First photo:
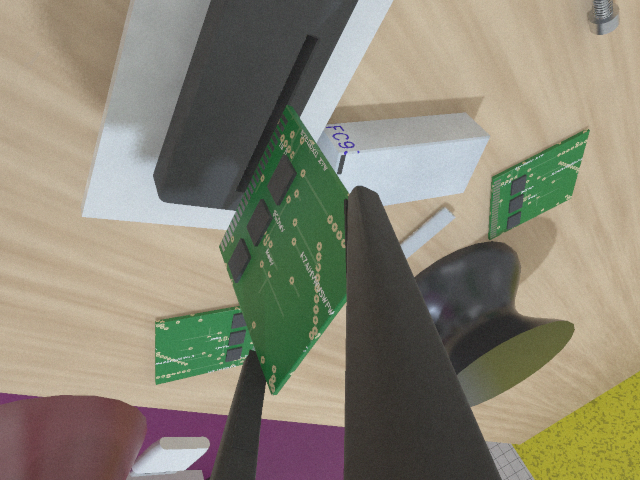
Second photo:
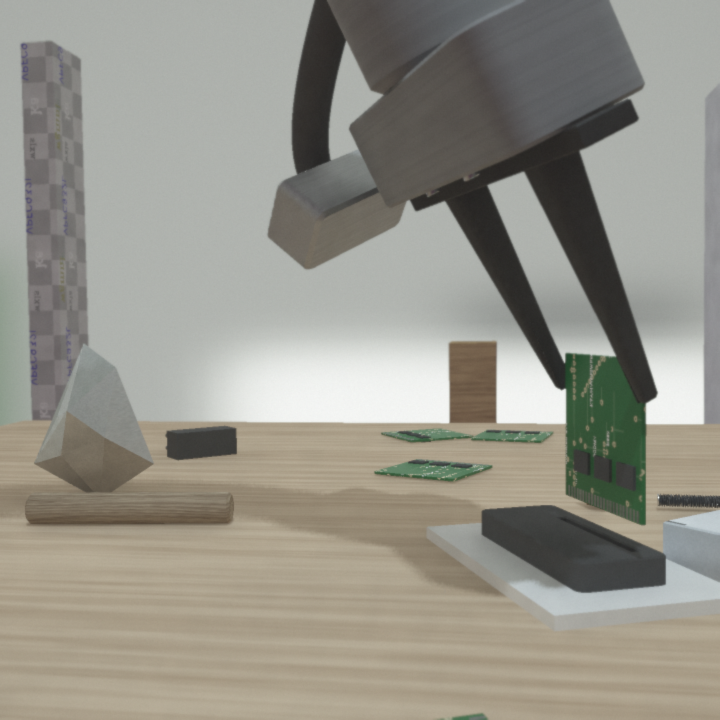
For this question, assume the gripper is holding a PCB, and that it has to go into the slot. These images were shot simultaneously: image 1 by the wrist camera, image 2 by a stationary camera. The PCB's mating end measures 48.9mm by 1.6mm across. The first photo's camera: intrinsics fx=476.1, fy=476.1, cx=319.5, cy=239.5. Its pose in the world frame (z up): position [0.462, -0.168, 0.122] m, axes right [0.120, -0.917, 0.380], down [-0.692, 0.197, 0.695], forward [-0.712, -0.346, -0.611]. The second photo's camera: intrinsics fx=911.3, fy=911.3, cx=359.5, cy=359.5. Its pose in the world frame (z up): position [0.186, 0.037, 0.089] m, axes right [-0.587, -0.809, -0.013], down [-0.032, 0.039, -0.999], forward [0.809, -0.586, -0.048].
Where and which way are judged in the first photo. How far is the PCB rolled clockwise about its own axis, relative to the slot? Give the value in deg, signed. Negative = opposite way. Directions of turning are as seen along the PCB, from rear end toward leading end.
0
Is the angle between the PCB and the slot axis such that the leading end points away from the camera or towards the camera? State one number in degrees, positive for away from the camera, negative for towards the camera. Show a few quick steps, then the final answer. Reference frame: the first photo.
If it were straight, the PCB would be seen about 43° from end-on
It's seen about 43° from end-on
Its rear end leans 43 - 43 = 0°
Final answer: 0
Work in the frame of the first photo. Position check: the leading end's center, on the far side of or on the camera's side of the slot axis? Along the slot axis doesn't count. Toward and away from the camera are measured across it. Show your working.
The first photo: leading end at (251, 182), slot at (273, 123)
The second photo: leading end at (602, 508), slot at (596, 532)
Let g be the gap along the axis, d the offset away from the first photo's camera, and s the offset to the right in the first photo
s ≈ -12.9 mm
In the first photo it looks 10.5 mm out along the axis: 0.61 g + 0.79 d + 0.06 s = 10.5
In the second photo it looks 7.7 mm out along the axis: 0.97 g - 0.06 d + 0.22 s = 7.7
Solving: g = 11.2 mm, d = 5.6 mm
Final answer: far side
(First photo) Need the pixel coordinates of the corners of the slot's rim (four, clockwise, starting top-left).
(308, 35), (319, 39), (245, 193), (235, 192)
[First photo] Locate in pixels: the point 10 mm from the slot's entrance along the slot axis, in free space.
(285, 143)
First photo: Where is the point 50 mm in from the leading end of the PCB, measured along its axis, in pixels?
(321, 332)
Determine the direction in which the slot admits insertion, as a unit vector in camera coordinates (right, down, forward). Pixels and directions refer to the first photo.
[-0.38, -0.69, 0.61]
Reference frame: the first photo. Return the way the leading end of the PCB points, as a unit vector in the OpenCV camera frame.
[-0.38, -0.70, 0.61]
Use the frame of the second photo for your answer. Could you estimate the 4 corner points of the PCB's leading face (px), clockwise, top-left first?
(566, 495), (570, 495), (645, 524), (640, 525)
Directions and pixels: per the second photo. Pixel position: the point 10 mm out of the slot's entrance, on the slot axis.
(596, 503)
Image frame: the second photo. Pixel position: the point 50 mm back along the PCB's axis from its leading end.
(602, 355)
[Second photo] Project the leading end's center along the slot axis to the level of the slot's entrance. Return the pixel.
(602, 543)
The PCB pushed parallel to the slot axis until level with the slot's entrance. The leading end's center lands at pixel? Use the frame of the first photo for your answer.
(240, 158)
